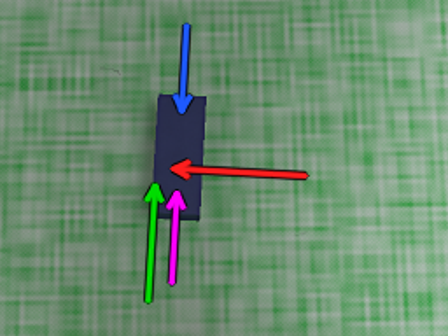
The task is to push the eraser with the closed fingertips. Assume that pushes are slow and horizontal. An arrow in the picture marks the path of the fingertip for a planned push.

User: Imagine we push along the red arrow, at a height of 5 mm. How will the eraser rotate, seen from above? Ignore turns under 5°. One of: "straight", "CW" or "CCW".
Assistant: CW

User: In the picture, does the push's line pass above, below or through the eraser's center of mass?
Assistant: Below it

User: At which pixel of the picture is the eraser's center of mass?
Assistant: (179, 158)

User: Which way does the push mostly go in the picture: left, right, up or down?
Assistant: left

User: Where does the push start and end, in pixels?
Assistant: From (305, 175) to (173, 168)
